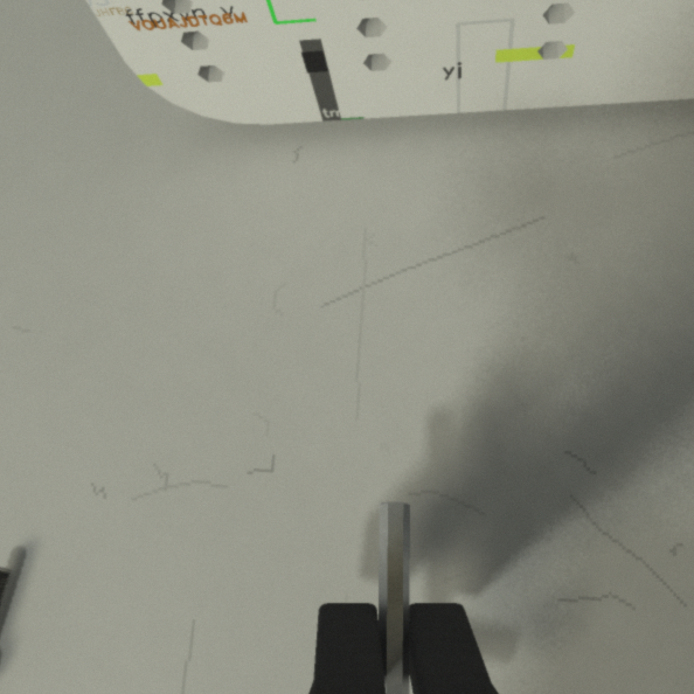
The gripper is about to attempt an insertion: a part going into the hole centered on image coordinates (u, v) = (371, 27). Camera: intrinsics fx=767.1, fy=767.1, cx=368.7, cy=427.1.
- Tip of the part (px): (394, 502)
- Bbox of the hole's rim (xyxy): [357, 17, 386, 37]
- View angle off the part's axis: 85°
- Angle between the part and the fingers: 68°
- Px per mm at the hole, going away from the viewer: 4.8
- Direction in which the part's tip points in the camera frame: [0.01, -0.98, 0.19]
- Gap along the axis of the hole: 70.3 mm
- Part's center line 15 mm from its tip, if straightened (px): (394, 611)
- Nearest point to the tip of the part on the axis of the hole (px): (366, 495)
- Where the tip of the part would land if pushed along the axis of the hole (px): (396, 65)

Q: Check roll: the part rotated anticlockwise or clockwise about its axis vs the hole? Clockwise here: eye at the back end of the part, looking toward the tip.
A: Clockwise

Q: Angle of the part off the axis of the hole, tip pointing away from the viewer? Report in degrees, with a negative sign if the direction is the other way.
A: -1

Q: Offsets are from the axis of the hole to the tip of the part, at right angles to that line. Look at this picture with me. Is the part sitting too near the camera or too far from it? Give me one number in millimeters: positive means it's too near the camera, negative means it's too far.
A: -8.5 mm

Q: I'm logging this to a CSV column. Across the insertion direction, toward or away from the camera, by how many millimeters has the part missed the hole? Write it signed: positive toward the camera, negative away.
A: -8.5
